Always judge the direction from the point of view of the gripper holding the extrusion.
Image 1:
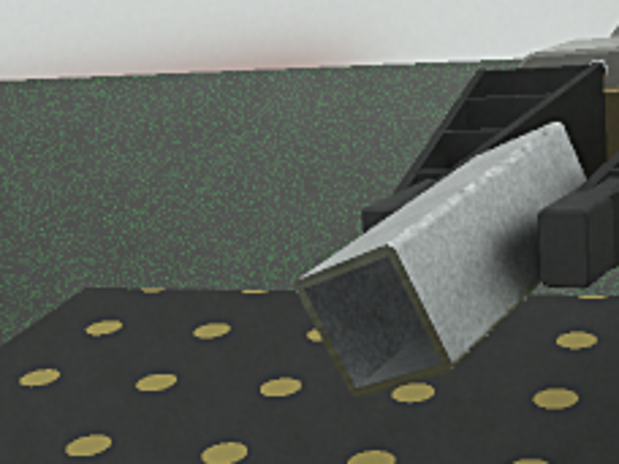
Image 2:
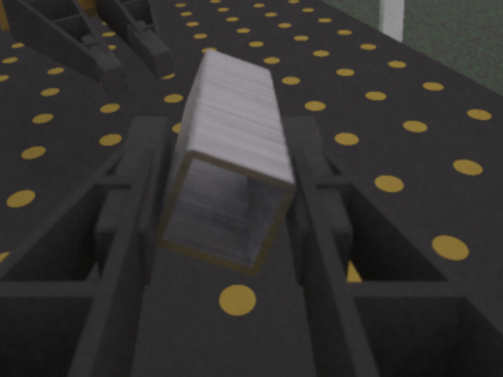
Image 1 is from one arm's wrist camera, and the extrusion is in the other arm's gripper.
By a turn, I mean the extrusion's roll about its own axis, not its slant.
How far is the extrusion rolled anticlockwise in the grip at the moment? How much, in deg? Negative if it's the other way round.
-20
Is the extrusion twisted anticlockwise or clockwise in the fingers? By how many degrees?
clockwise, 20 degrees
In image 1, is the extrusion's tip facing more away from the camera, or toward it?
toward
